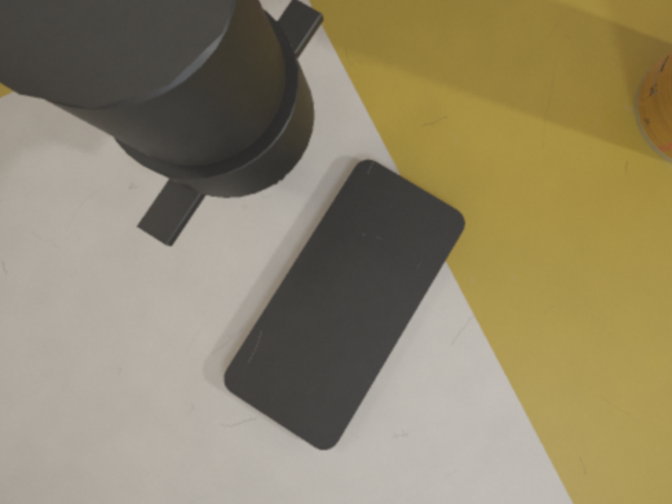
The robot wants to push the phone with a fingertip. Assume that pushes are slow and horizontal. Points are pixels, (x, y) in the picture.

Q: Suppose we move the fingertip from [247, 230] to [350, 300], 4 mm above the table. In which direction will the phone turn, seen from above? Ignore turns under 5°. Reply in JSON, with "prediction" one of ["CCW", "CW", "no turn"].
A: {"prediction": "no turn"}
